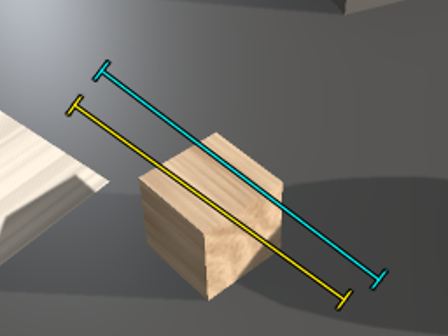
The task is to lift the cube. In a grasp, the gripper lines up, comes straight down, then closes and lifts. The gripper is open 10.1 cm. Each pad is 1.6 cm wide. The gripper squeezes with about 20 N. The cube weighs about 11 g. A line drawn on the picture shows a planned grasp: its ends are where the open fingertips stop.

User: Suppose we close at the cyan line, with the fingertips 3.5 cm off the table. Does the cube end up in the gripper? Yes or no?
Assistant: No
